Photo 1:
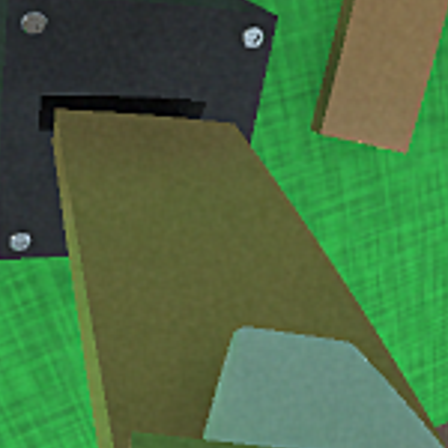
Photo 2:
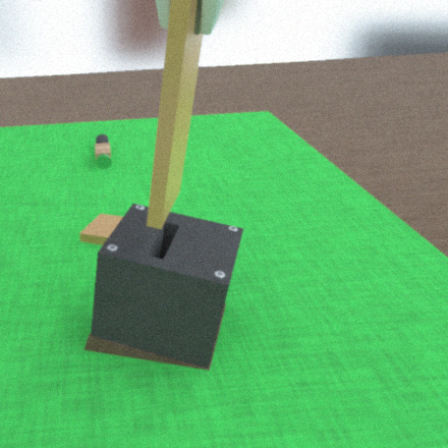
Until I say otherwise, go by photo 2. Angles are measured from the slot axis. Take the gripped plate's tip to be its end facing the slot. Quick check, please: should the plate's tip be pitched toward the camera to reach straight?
Yes
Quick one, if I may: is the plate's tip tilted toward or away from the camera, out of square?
Away
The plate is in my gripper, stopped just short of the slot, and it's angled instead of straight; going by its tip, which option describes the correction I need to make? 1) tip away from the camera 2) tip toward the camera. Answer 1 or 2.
2
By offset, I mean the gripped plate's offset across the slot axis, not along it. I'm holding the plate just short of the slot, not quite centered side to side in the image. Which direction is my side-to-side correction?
Rightward.
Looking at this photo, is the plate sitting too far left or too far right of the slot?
It's sitting too far left.
